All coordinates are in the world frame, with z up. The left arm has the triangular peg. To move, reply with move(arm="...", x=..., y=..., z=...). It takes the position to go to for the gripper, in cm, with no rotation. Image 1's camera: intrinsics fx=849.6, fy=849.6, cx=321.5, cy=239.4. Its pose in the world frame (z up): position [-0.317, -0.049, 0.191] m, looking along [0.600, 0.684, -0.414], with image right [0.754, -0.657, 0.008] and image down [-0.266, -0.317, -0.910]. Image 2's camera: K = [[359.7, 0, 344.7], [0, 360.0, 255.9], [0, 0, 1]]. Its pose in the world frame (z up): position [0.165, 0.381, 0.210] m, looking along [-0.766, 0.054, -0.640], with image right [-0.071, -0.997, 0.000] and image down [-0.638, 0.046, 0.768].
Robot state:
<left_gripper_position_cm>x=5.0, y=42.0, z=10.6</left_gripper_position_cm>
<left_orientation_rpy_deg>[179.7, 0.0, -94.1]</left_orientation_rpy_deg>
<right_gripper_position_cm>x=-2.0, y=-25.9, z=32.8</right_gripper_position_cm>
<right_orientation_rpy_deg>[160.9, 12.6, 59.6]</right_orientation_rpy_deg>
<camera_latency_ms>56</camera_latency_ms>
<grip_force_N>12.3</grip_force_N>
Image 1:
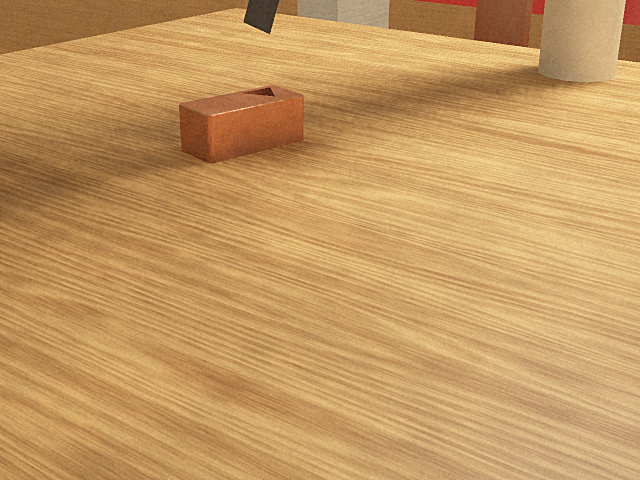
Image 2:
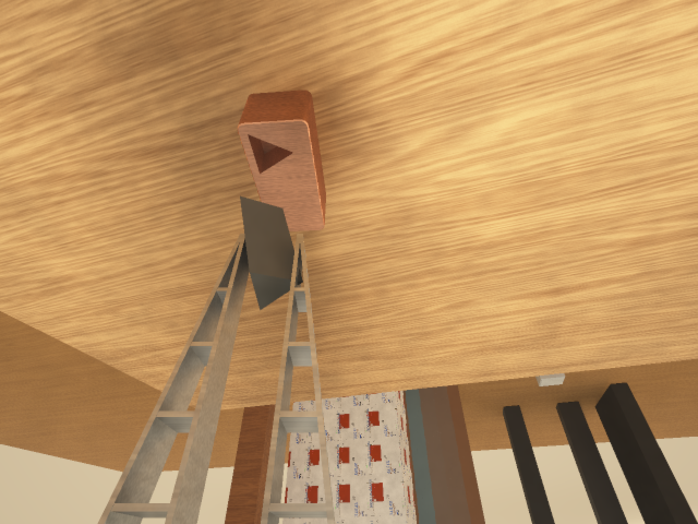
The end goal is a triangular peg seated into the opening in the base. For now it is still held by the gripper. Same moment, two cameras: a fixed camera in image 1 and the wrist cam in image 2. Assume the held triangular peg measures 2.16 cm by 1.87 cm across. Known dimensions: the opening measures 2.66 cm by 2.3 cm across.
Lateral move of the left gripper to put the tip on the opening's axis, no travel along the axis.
move(arm="left", x=5.1, y=42.2, z=10.6)

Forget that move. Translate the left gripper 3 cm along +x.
move(arm="left", x=8.0, y=42.0, z=10.6)
